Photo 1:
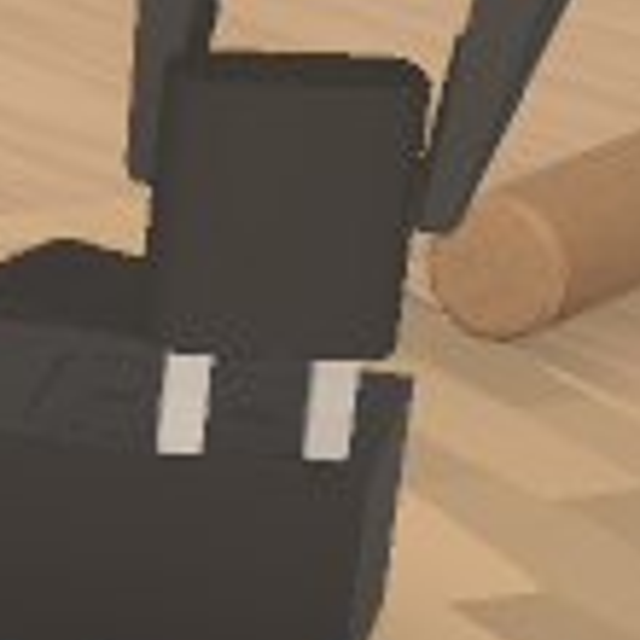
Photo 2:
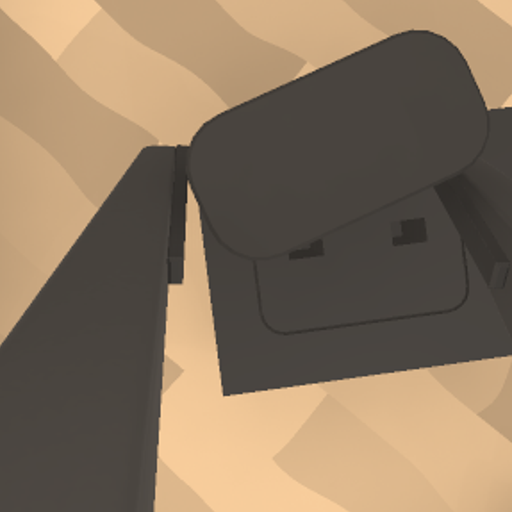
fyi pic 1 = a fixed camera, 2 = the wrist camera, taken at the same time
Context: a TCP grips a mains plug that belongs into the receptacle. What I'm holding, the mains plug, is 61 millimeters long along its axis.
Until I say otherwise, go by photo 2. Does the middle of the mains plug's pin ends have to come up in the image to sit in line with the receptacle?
no
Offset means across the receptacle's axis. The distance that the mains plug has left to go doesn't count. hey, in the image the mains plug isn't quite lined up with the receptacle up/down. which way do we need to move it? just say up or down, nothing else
down
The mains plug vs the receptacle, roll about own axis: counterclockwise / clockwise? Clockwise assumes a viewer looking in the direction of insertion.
counterclockwise
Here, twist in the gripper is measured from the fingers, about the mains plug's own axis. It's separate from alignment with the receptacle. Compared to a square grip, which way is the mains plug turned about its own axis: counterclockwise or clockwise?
counterclockwise
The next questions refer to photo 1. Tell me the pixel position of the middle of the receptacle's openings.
[183, 405]
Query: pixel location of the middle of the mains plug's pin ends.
[250, 454]
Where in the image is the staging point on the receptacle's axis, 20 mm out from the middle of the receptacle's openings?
[197, 285]
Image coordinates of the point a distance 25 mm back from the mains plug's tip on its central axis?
[269, 300]
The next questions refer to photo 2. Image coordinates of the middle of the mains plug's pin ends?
[282, 162]
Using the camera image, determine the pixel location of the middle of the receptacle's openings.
[357, 238]
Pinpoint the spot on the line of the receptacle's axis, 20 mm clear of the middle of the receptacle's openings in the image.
[381, 246]
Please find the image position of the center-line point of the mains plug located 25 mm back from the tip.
[299, 157]
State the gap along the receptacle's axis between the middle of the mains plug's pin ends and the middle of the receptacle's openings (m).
0.0002
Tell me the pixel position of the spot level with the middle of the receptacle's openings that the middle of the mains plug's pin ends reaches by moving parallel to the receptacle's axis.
[282, 162]
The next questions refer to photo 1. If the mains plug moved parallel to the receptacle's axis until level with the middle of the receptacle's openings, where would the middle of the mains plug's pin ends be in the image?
[250, 454]
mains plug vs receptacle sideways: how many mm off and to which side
11.0 mm, right
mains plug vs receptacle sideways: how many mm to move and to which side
11.0 mm, left
